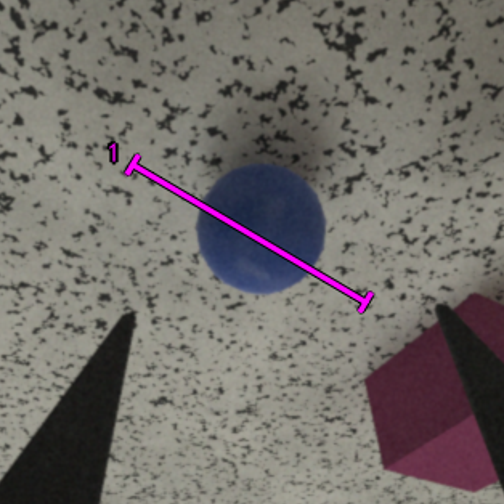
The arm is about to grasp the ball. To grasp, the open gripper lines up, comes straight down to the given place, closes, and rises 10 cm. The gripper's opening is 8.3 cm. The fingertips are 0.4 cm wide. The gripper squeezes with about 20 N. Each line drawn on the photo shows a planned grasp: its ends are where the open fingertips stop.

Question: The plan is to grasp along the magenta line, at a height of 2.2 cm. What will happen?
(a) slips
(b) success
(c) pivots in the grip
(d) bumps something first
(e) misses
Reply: b
